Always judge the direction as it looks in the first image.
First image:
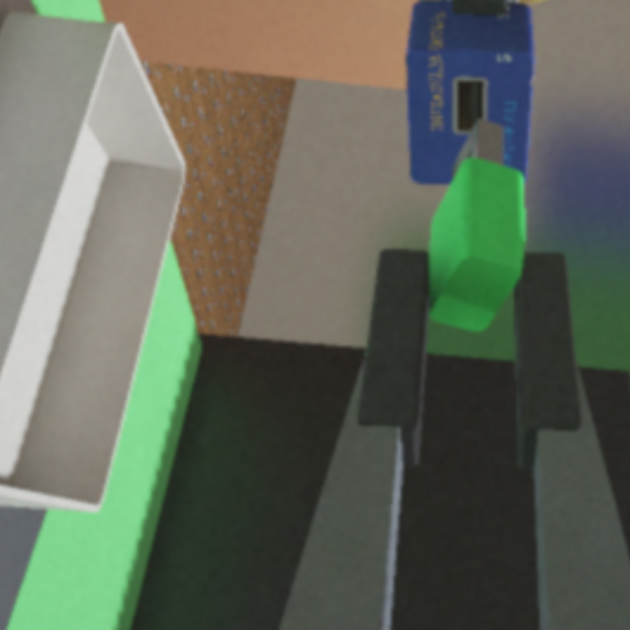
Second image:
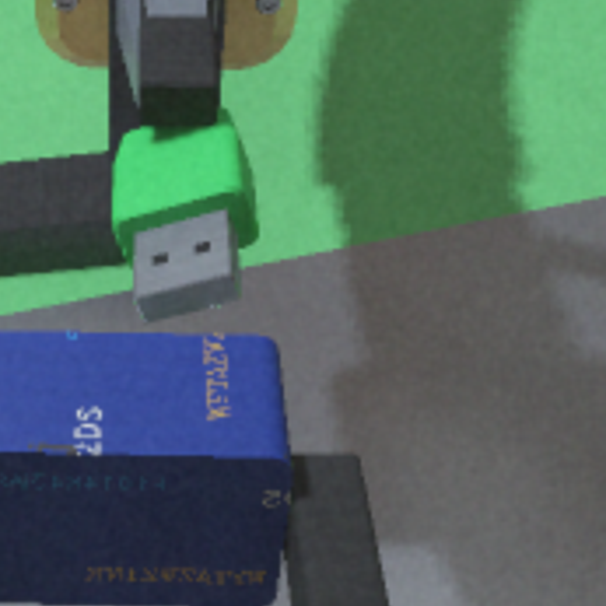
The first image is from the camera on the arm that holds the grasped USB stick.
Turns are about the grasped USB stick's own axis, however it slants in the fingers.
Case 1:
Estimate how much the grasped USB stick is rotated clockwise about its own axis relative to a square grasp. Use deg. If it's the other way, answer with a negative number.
21

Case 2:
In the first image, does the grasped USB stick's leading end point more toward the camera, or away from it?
away
